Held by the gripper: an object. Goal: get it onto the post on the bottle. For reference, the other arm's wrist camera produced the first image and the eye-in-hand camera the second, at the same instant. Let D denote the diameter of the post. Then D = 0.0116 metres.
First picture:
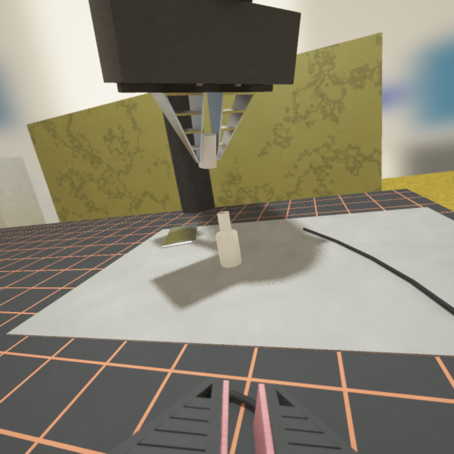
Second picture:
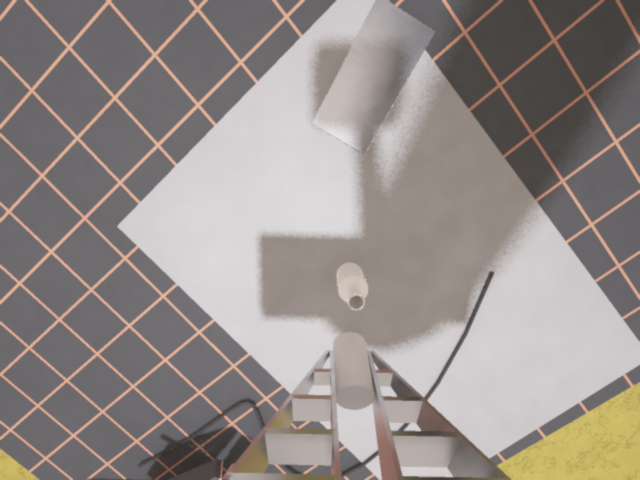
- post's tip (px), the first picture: (222, 212)
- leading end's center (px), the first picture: (207, 166)
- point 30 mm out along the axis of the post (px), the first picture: (217, 182)
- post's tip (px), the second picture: (356, 302)
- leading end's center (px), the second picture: (349, 343)
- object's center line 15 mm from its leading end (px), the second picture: (351, 370)
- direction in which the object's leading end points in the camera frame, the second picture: [0.01, -0.46, 0.89]
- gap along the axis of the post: 46 mm
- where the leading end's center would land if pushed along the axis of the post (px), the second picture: (343, 303)
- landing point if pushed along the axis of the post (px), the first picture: (216, 214)

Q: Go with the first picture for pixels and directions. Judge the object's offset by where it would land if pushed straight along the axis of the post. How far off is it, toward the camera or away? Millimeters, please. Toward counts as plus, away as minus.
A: +5 mm

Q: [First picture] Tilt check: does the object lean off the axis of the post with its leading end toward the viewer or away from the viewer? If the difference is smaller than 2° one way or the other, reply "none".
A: away

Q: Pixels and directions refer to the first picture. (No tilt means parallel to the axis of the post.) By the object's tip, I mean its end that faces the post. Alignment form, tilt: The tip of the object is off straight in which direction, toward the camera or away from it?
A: The tip is off straight by 12.8° away from the camera.

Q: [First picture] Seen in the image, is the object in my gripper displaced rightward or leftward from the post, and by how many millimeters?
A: Leftward, 7 mm

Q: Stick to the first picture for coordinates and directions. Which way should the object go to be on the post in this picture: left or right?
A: right

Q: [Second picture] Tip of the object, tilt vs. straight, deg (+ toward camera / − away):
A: 15.0°

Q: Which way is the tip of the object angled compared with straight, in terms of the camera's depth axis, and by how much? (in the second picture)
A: Toward the camera, 15.0°
